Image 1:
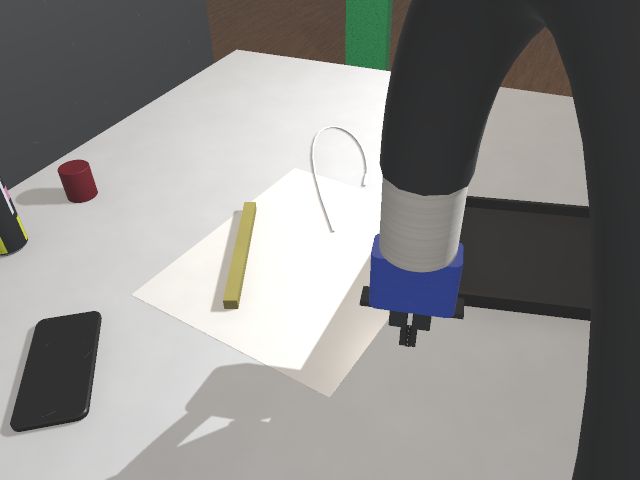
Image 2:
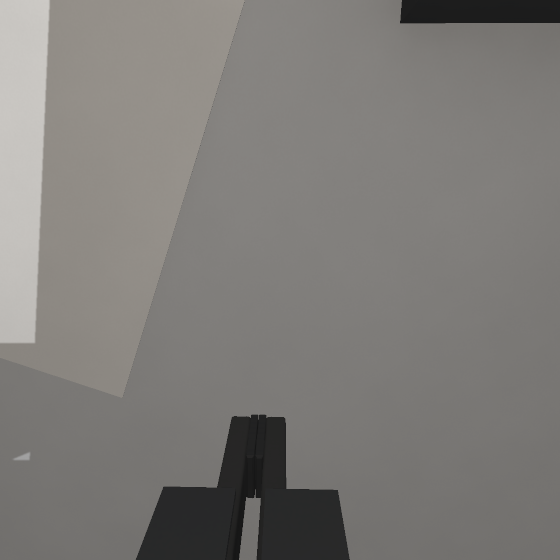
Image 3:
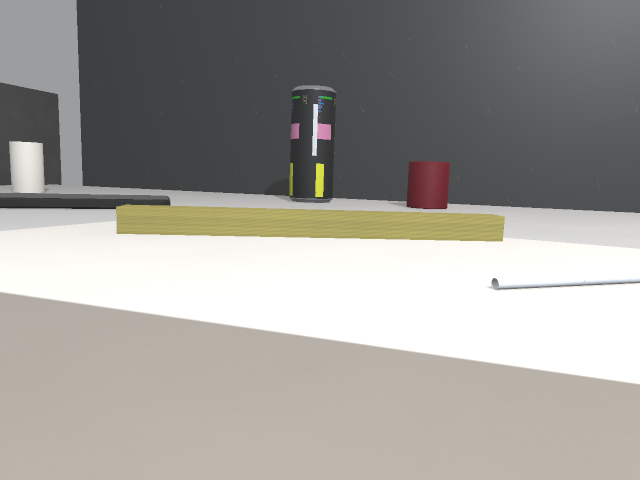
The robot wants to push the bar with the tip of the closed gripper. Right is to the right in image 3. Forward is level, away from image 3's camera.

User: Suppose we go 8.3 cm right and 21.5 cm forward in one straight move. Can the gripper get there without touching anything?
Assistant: Yes
